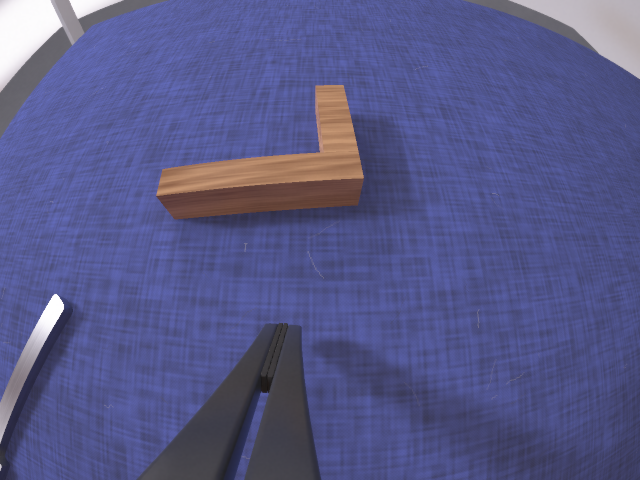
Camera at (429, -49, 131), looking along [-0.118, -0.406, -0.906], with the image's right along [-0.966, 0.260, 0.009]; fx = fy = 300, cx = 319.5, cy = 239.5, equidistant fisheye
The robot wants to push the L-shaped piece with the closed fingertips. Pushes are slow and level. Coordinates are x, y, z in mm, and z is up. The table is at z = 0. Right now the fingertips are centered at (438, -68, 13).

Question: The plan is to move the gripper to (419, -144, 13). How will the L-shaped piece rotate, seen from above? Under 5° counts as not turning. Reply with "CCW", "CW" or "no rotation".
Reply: no rotation
